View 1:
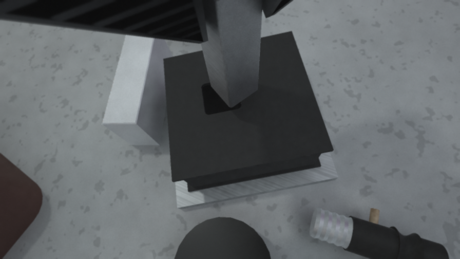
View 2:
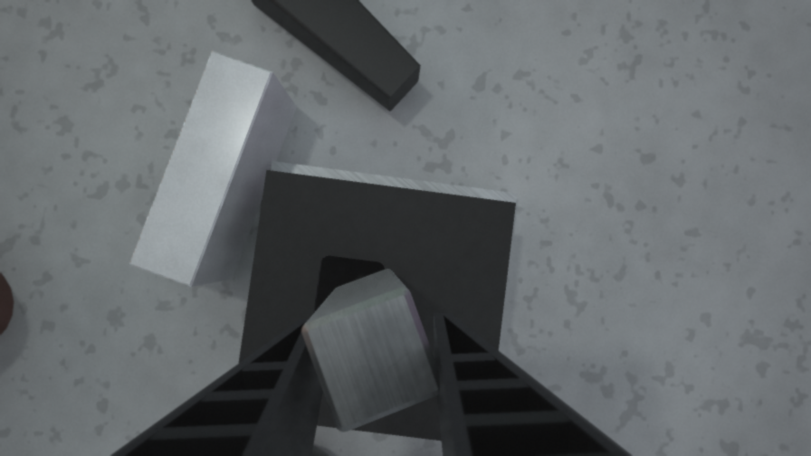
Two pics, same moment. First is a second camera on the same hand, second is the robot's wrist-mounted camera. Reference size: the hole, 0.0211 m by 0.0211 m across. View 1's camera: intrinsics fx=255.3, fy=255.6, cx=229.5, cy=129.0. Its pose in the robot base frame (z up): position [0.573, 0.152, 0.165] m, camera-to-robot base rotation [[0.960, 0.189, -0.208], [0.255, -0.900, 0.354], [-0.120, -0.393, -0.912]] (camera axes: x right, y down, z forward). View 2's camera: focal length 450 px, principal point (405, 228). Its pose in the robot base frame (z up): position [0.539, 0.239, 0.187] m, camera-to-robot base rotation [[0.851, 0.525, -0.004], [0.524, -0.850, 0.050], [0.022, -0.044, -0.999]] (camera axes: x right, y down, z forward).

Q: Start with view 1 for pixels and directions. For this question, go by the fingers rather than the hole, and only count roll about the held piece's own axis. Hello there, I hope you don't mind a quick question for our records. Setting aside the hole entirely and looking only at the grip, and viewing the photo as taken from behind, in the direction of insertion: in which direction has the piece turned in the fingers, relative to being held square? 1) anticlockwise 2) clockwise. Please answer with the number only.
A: 1
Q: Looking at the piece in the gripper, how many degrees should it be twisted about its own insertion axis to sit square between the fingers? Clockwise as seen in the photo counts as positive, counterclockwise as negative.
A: 17°
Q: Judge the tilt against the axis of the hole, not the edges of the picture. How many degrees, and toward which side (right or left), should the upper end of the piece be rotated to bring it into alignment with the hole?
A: 3° to the left
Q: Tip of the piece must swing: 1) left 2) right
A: 2
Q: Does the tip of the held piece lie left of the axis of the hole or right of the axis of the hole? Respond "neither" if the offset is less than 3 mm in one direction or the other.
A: right
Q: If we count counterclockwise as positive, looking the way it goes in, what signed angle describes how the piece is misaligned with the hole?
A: 27°
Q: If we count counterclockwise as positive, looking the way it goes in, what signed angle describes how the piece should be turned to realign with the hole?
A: -27°
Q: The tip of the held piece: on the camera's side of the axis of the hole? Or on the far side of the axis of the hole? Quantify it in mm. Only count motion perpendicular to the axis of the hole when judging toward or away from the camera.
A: camera's side, 3 mm
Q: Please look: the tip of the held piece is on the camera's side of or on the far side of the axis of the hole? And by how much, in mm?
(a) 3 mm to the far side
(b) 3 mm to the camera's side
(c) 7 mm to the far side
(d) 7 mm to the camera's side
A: b
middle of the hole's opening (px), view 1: (220, 95)
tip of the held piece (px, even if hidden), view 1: (234, 88)
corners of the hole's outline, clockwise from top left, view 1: (200, 84), (235, 77), (242, 108), (205, 115)
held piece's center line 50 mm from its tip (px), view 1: (226, 10)
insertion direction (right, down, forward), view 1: [0.12, 0.39, 0.91]
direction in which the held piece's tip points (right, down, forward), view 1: [0.07, 0.41, 0.91]
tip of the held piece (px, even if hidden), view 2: (372, 306)
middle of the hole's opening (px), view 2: (349, 290)
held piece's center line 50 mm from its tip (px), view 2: (373, 340)
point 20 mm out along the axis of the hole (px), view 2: (341, 297)
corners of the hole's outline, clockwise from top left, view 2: (321, 254), (385, 262), (377, 327), (312, 319)
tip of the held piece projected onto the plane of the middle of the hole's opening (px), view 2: (373, 302)
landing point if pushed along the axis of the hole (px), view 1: (235, 96)
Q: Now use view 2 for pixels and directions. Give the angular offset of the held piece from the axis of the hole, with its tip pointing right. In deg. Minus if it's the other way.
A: -3
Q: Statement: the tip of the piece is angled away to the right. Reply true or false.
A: false
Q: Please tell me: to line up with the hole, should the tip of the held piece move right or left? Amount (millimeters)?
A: left, 8 mm
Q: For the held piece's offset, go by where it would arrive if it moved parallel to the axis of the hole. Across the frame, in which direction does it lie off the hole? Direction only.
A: right
